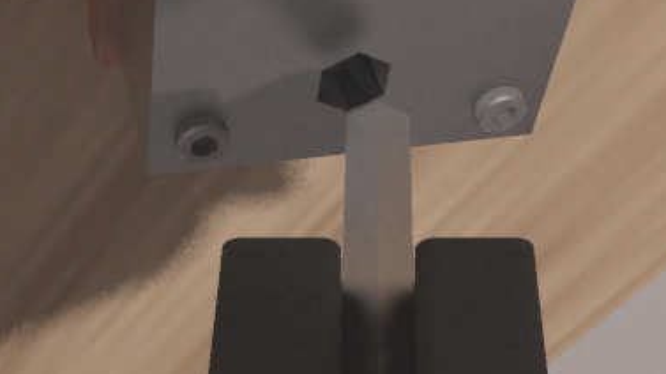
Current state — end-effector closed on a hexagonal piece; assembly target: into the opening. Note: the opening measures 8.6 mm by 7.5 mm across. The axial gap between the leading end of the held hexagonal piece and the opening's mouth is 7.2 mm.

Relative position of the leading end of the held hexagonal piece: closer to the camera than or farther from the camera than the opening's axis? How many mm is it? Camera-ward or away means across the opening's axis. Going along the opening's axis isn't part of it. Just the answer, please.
0.3 mm closer
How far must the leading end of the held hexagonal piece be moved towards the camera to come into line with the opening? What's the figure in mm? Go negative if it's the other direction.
-0.3
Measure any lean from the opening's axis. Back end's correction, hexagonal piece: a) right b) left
a
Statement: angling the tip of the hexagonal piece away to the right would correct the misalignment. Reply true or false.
false
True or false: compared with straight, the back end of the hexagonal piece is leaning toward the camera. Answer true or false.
true
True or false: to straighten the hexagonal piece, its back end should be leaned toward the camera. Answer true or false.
false
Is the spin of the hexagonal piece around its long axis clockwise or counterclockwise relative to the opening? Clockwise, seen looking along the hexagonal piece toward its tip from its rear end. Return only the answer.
counterclockwise
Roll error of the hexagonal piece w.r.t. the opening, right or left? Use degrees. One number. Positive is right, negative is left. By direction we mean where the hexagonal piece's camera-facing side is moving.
-9
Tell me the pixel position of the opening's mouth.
(353,83)
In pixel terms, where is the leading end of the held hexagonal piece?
(378,127)
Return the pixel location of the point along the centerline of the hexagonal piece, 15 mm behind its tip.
(378,236)
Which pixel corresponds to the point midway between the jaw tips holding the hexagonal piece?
(378,290)
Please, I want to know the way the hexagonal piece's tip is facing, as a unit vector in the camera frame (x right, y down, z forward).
[0.00, -0.69, 0.72]
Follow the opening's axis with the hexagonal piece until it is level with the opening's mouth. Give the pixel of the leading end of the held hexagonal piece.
(358,79)
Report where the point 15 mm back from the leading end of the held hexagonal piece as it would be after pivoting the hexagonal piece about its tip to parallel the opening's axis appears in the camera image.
(422,237)
